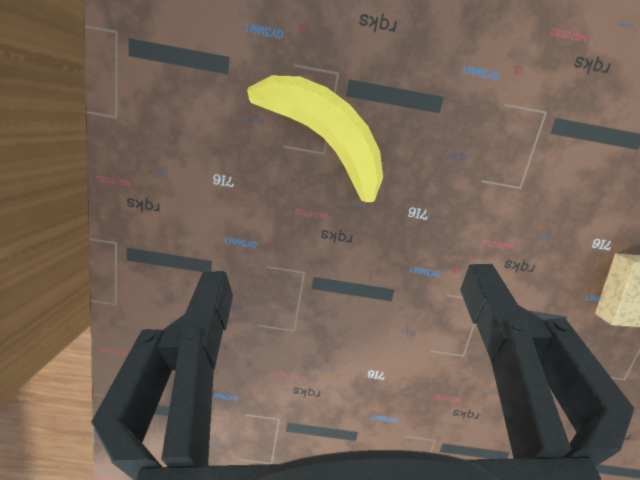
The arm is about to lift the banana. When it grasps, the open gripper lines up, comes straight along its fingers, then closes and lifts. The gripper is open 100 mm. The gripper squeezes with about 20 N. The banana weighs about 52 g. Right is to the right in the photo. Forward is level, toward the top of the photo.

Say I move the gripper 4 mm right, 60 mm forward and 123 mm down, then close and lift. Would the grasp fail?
Yes.

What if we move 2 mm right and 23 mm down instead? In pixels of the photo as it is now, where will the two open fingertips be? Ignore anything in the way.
[244, 264] and [450, 258]

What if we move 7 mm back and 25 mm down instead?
[242, 275] and [443, 270]

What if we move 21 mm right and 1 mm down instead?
[279, 282] and [512, 275]

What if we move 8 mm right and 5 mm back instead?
[248, 293] and [480, 287]

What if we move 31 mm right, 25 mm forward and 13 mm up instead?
[300, 236] and [569, 229]

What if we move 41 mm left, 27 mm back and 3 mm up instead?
[139, 343] and [365, 337]

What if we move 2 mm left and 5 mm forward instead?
[225, 272] and [462, 266]

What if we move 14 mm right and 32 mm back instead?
[266, 347] and [487, 341]
